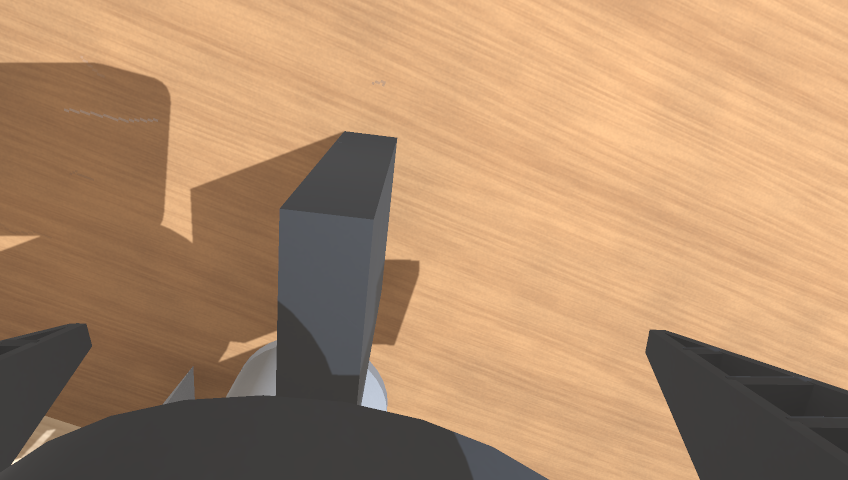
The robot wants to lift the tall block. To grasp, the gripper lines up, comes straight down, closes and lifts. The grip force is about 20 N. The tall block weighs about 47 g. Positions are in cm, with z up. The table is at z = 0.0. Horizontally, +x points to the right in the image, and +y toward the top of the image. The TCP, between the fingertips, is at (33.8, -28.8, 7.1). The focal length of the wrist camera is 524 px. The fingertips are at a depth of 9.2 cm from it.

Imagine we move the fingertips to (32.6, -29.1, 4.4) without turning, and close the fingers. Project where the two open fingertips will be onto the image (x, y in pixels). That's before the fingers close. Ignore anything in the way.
(110, 277) and (545, 282)

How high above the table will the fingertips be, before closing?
4.4 cm

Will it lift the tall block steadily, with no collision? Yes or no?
Yes

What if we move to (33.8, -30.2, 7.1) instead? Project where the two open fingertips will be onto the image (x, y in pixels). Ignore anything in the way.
(106, 397) and (635, 404)

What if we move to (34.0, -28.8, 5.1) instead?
(156, 283) and (620, 288)
